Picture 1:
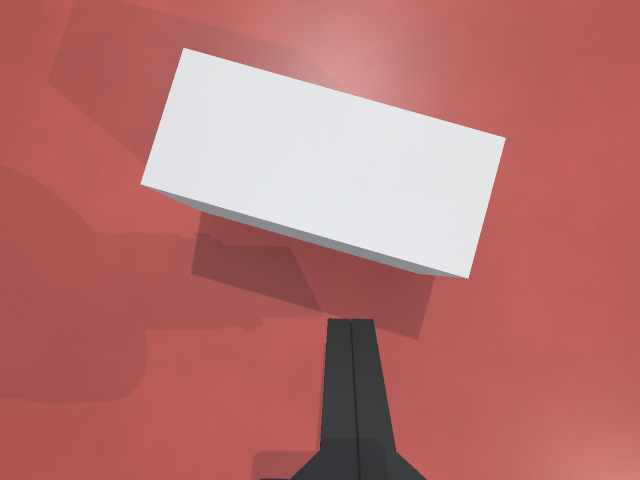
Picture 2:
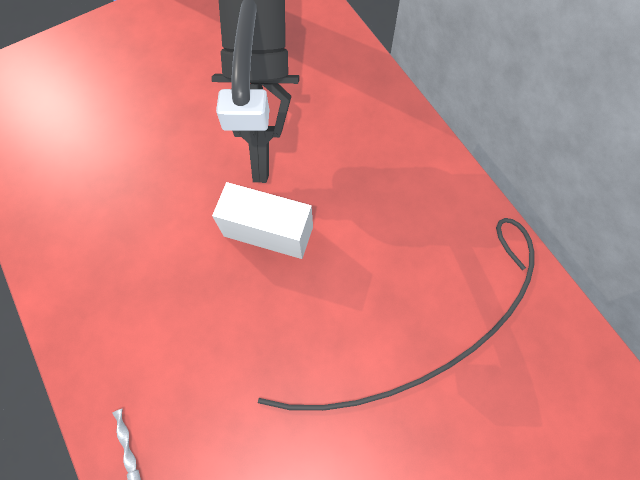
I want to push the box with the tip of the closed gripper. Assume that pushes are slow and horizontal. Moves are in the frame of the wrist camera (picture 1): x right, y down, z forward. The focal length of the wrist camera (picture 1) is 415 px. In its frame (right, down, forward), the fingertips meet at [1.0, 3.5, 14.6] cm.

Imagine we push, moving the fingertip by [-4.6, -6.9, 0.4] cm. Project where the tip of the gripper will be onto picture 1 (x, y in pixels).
[220, 144]

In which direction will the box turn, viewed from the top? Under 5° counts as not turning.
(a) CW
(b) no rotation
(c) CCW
a
